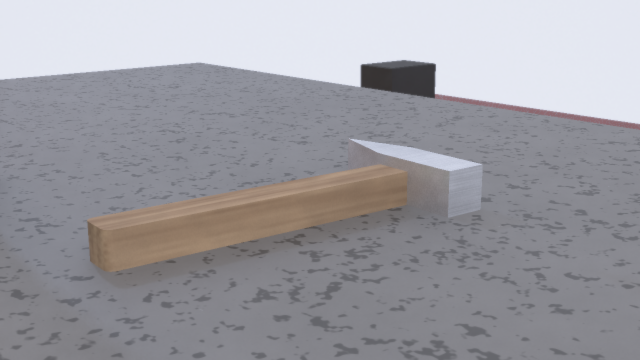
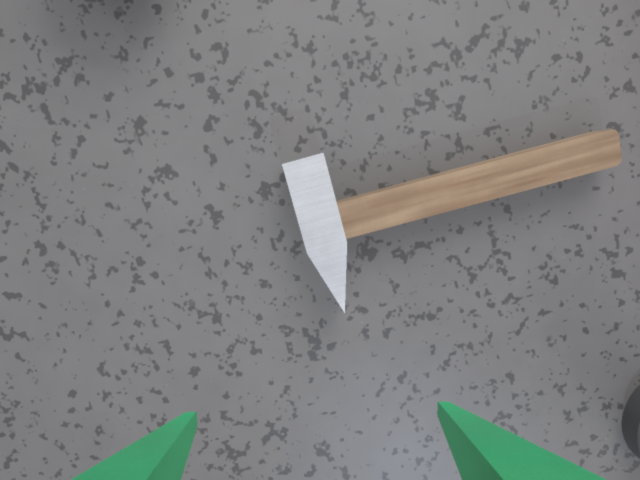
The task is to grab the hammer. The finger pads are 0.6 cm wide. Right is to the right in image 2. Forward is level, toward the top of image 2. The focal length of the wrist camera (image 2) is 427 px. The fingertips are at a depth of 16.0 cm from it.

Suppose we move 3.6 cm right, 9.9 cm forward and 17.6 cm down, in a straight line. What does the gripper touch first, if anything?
The hammer

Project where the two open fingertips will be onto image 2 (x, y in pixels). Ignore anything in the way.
(301, 157) and (421, 154)

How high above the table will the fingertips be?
-1.3 cm

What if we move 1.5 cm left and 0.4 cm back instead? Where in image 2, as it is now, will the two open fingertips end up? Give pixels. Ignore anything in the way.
(158, 428) and (398, 418)

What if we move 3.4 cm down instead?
(216, 374) and (415, 366)

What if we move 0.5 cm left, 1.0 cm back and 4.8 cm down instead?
(212, 379) and (396, 372)

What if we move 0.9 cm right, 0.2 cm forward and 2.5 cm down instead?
(234, 378) and (442, 370)
